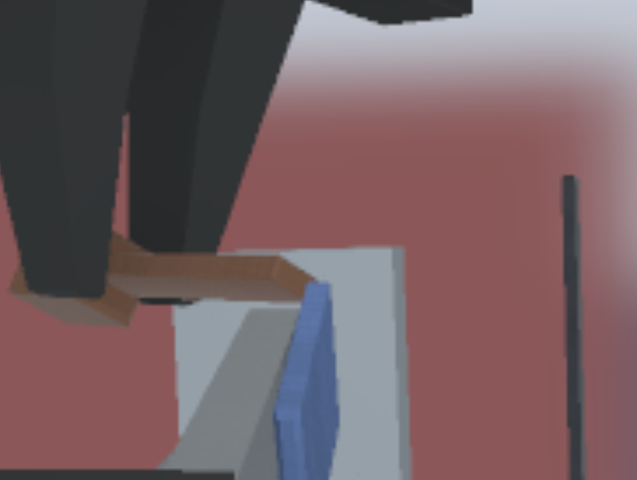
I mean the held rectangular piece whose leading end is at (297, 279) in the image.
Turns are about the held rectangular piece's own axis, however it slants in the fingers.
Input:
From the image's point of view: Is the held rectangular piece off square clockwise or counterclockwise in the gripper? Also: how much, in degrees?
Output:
Clockwise, 20°
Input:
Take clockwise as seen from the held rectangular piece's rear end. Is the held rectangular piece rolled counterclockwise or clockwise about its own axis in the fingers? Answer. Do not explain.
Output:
Counterclockwise
